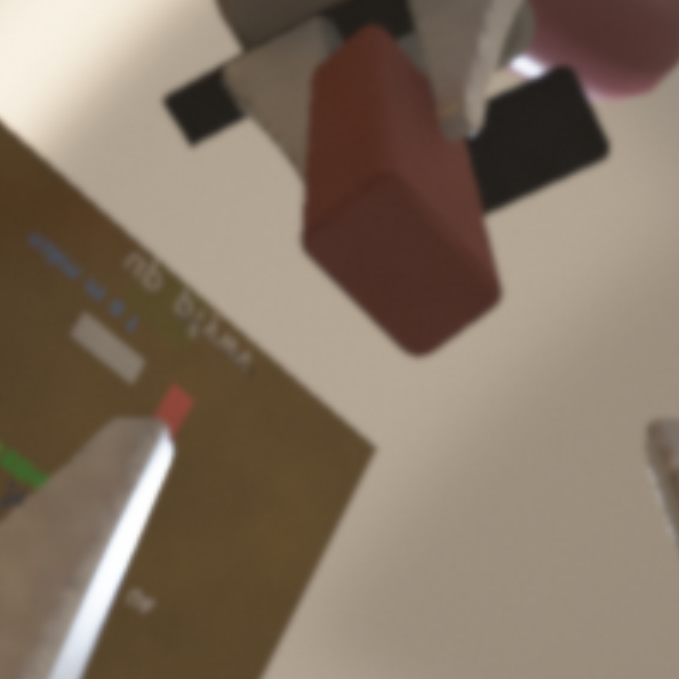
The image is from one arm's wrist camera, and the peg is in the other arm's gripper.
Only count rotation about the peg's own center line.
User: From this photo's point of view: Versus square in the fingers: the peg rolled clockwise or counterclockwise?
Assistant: Counterclockwise

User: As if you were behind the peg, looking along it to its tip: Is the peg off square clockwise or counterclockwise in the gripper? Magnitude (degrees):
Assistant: Clockwise, 13°

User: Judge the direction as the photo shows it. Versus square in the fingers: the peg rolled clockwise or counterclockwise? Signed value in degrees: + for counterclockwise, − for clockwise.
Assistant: 13

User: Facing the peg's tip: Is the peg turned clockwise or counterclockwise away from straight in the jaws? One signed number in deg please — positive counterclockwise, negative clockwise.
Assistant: 13
